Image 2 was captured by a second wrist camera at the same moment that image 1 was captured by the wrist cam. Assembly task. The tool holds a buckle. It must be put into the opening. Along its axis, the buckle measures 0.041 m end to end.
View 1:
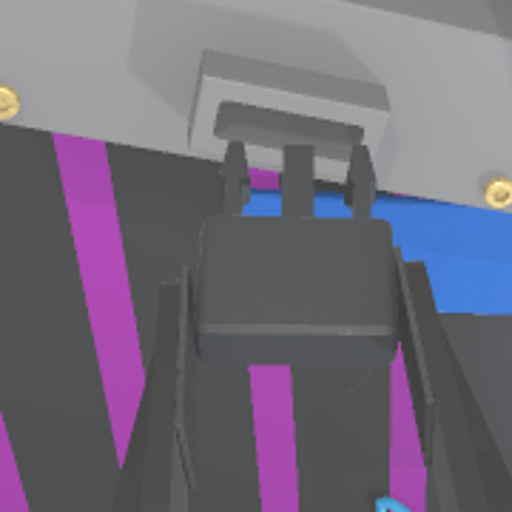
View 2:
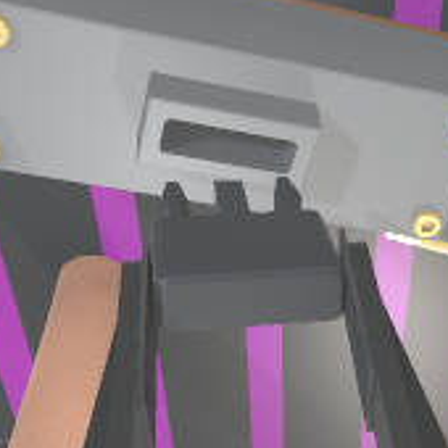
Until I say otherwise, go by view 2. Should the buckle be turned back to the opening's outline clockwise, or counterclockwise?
clockwise
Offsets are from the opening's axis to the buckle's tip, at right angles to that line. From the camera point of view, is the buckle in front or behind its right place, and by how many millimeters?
Behind, 2.8 mm
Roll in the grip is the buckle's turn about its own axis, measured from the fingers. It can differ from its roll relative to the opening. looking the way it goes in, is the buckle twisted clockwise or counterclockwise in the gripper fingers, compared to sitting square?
clockwise
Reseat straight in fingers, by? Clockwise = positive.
-4.0°
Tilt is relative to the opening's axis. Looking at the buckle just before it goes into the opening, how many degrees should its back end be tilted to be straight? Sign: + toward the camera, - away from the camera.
-11.3°
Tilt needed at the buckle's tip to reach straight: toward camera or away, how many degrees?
Toward, 11.3°
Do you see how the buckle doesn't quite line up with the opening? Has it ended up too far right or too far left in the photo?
It's ended up too far left.
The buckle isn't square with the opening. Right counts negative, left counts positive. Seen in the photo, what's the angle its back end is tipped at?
-4.0°
